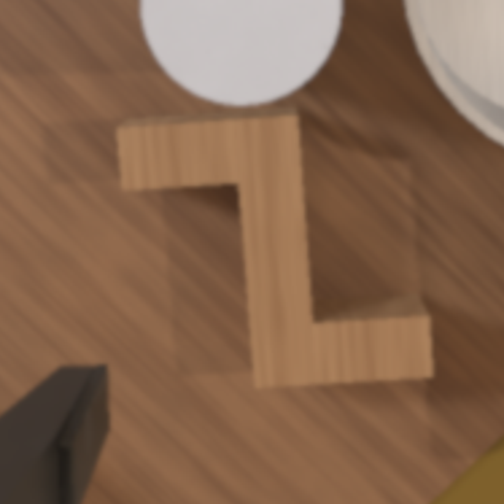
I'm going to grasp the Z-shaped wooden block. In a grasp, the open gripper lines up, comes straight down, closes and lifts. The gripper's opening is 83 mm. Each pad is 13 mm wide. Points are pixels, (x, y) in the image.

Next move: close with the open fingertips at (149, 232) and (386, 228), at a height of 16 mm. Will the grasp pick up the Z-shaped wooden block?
Yes
